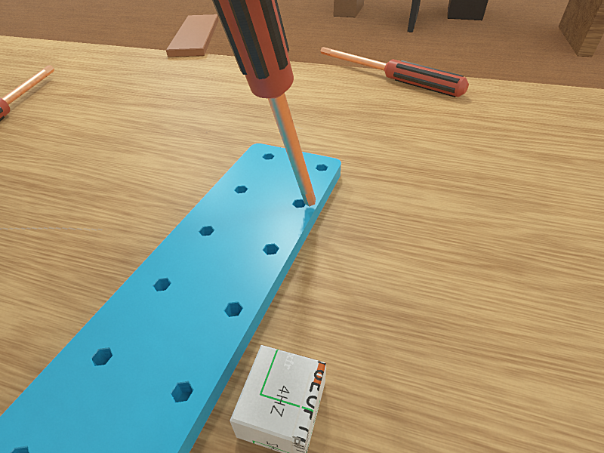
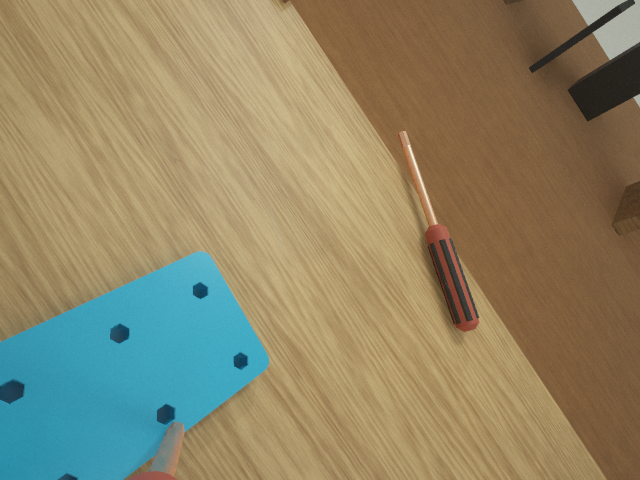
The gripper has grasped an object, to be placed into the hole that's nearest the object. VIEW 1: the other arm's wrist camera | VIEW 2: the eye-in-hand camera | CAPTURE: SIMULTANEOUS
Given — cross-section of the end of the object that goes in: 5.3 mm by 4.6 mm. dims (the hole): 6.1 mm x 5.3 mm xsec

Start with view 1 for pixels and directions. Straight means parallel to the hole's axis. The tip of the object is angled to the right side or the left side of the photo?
It is angled to the right side.
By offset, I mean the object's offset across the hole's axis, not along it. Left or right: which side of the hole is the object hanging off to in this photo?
right
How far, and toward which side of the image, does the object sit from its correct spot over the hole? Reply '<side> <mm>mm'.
right 4.8mm
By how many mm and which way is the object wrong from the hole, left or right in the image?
4.8 mm right
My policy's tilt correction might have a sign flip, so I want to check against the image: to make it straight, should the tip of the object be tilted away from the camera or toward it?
The tip should be tilted toward the camera.
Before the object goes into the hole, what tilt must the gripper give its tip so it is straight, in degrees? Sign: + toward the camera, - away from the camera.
+18°
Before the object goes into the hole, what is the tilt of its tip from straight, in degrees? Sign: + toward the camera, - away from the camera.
-18°
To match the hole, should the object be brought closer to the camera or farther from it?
Farther
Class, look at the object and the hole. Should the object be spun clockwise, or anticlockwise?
clockwise
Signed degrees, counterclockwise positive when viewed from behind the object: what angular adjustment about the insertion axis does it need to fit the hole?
-10
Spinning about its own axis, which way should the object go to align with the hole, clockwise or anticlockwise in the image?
It should go clockwise.
